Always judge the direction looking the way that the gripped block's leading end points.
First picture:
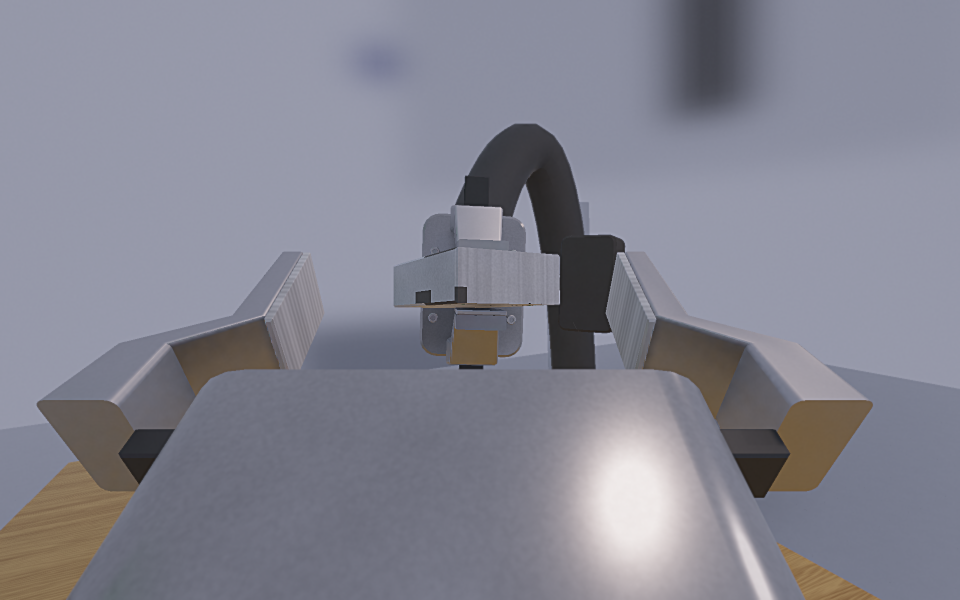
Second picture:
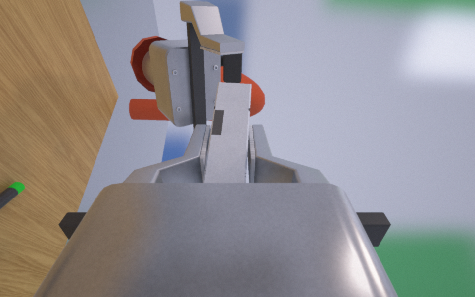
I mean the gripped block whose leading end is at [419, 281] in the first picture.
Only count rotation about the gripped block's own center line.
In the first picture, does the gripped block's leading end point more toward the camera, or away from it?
toward
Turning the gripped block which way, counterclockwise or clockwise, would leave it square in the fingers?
counterclockwise
